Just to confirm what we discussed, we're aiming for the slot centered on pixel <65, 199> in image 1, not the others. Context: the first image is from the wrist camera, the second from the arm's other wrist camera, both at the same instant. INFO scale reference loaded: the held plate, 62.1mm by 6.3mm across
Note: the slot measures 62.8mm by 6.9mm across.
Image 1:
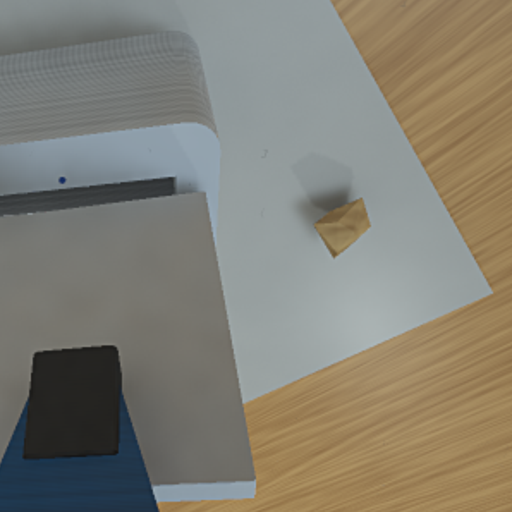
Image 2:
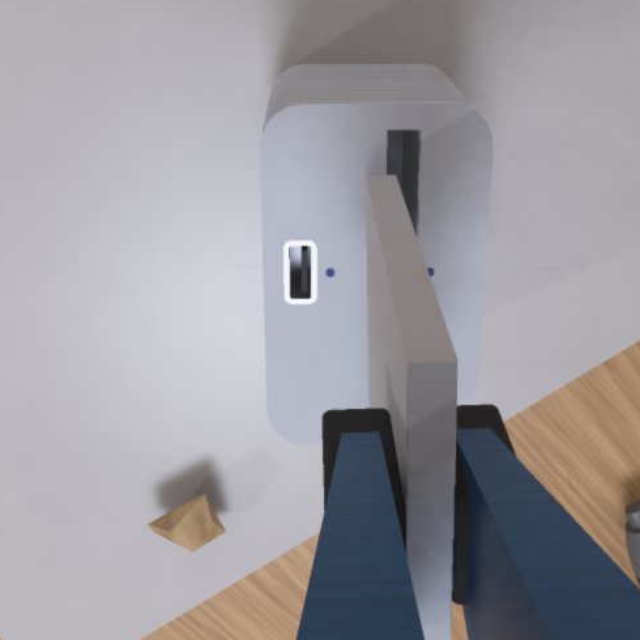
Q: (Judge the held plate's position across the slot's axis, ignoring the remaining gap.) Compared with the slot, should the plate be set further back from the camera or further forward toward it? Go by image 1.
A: Further forward

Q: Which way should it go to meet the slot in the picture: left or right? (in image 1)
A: Left

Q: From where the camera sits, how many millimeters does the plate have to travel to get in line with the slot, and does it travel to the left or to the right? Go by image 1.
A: 9.0 mm, to the left

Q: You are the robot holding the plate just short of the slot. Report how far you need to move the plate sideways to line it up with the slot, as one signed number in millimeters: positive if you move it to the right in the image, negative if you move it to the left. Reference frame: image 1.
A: -9.0 mm

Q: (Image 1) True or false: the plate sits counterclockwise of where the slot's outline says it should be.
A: True.

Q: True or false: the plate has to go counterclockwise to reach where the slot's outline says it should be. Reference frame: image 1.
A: False.

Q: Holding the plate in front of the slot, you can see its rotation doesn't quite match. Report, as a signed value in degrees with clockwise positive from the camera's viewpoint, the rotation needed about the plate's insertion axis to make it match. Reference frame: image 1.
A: +2 degrees
